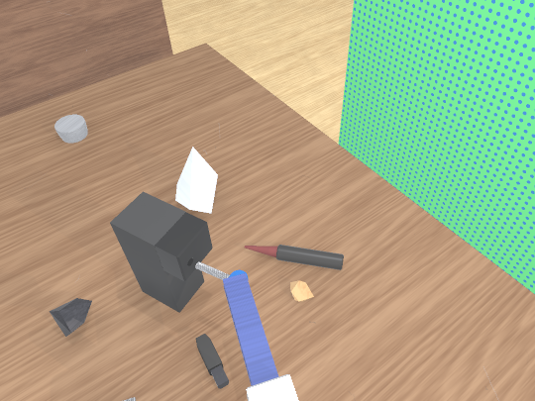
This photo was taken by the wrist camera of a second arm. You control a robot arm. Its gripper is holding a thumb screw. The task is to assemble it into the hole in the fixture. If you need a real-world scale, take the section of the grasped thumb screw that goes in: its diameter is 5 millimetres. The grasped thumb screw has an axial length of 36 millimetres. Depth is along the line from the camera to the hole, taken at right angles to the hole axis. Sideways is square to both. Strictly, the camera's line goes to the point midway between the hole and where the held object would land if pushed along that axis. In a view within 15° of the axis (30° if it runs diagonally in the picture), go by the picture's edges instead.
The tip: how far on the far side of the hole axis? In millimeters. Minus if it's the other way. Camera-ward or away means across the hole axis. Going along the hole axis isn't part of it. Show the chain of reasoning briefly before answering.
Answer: Tip at (197, 265), hole at (190, 262)
Gap along the axis ≈ 1.4 mm
Pushed straight in, it lands at (195, 264)
Its miss has a component of 5.7 px farther from the camera
Scale that way ≈ 0.69 px/mm
Offset = 5.7 / 0.69 = 8.3 mm
Final answer: +8.3

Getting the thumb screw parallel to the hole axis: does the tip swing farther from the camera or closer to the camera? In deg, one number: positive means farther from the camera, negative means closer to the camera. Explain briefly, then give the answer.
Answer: If it were straight, the thumb screw would be seen about 64° from end-on
It's seen about 62° from end-on
Its rear end leans 64 - 62 = 2° closer to the camera, so its tip points farther from the camera
Final answer: -2

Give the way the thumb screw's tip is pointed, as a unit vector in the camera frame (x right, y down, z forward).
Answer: [-0.88, -0.30, 0.36]
